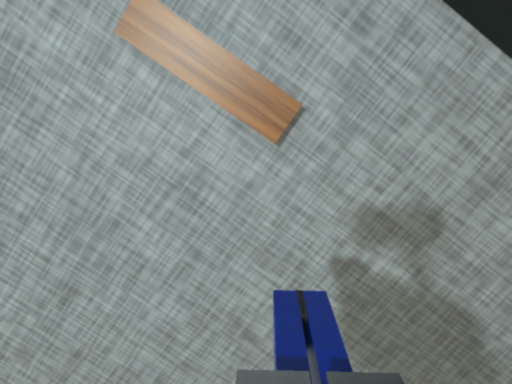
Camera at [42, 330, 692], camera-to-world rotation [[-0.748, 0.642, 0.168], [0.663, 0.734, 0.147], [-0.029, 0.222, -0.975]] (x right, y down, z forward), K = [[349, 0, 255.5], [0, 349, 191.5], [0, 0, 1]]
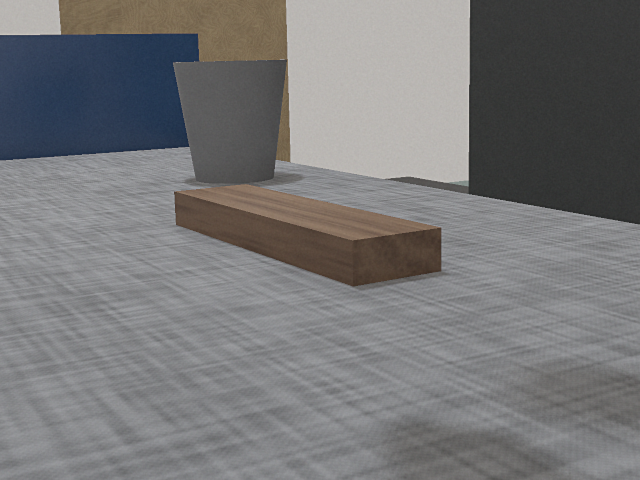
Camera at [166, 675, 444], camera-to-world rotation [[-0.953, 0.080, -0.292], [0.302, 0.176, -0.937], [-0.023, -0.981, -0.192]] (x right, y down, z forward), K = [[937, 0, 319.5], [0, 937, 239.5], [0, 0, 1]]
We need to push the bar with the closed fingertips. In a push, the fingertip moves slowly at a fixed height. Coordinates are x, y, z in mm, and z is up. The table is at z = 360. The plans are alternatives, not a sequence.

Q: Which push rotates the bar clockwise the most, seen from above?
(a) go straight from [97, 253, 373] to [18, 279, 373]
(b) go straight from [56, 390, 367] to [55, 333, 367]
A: (a)
